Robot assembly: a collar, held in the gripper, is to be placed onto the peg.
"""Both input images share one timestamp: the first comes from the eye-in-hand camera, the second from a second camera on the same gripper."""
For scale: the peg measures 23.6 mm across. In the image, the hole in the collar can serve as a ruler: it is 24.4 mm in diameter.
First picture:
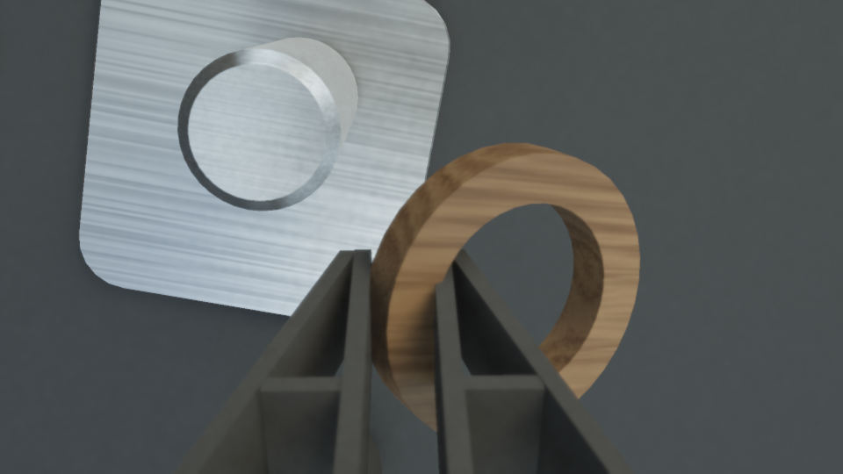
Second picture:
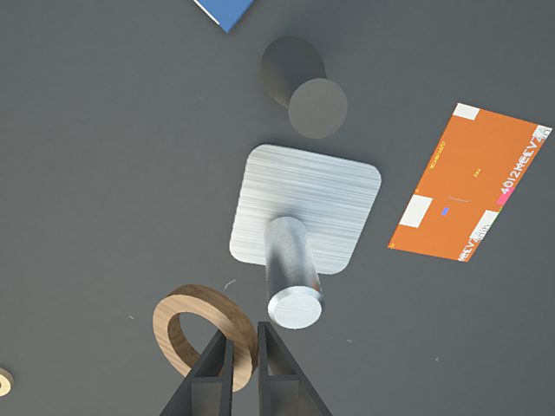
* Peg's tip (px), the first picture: (257, 133)
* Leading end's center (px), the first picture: (494, 286)
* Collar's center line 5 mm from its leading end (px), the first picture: (518, 300)
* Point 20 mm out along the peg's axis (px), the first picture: (231, 155)
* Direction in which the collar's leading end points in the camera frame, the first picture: [-0.50, -0.30, 0.82]
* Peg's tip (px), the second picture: (297, 311)
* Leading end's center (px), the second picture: (210, 332)
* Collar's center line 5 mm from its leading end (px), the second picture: (201, 343)
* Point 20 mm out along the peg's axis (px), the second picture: (303, 353)
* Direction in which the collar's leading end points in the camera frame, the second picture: [0.41, -0.35, 0.84]
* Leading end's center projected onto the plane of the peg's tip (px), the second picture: (216, 282)
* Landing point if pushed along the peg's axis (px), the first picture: (478, 238)

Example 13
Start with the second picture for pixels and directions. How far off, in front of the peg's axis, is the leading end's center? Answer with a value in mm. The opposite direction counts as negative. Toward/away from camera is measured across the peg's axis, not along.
17.1

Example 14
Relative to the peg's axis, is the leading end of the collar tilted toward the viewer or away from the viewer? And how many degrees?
Away, 7°

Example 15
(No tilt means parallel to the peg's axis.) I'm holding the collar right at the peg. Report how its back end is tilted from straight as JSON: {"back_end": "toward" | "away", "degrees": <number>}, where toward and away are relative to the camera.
{"back_end": "toward", "degrees": 7}

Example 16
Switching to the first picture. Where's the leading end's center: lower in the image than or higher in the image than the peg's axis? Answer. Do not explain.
Lower
